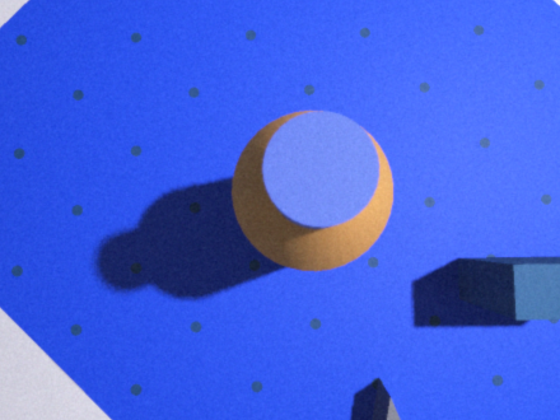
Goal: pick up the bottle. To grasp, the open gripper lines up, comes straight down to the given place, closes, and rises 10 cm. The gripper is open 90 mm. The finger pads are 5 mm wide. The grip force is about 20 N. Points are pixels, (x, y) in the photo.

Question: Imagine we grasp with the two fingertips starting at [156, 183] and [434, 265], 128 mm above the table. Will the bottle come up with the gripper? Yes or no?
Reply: No
